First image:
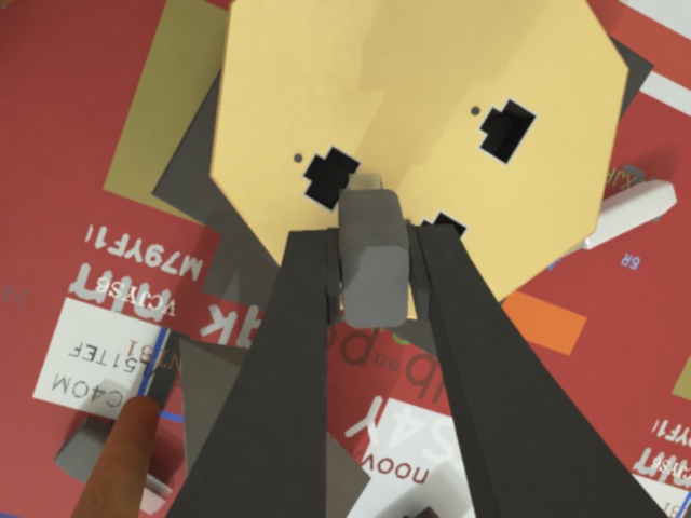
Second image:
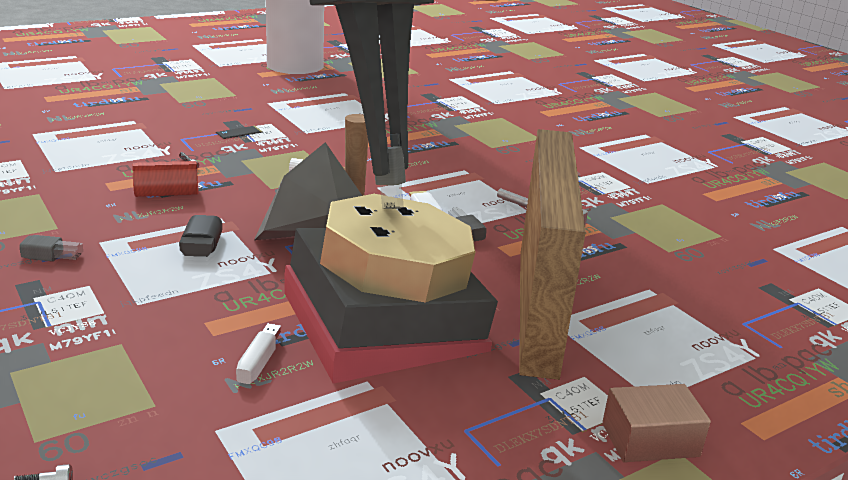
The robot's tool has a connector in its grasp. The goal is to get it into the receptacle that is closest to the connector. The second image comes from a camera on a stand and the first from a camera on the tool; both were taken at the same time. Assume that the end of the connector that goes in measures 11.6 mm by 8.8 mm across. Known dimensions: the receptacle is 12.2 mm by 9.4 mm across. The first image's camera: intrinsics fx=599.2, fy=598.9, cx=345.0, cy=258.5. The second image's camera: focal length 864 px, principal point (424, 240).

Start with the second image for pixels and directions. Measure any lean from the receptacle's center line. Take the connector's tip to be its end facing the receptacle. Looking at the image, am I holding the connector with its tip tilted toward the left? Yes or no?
No
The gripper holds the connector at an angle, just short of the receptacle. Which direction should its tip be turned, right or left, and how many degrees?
Left, 17 degrees
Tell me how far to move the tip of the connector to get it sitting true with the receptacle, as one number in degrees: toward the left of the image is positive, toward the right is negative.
17°
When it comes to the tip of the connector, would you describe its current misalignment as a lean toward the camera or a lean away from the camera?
Toward
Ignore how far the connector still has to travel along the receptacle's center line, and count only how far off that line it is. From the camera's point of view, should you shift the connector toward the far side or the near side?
The far side
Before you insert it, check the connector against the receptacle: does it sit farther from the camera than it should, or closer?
Closer
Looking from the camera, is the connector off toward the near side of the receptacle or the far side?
Near side
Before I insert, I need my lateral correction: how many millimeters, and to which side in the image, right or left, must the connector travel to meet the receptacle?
7.2 mm, right
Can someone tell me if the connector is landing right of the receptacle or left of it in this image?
It's landing left of it.
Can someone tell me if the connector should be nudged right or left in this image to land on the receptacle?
It should be nudged right.
